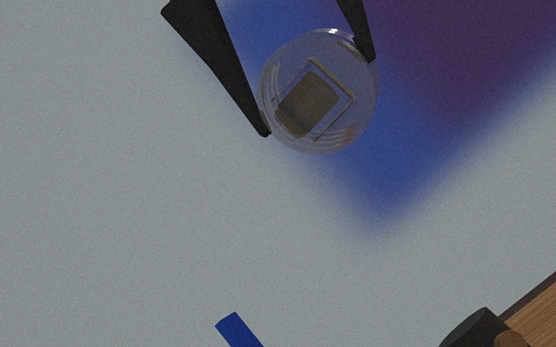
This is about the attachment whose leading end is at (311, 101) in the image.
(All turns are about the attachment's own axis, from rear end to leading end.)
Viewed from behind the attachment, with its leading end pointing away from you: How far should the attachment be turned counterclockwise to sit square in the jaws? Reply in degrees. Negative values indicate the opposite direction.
11
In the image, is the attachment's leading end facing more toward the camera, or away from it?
Toward
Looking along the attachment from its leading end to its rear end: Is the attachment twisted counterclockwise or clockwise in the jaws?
Counterclockwise
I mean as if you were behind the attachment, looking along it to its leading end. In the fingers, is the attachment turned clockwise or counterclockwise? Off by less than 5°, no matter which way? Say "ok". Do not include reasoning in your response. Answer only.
Clockwise
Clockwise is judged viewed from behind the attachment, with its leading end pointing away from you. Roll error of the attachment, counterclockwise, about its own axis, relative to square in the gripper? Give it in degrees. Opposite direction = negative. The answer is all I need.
-11
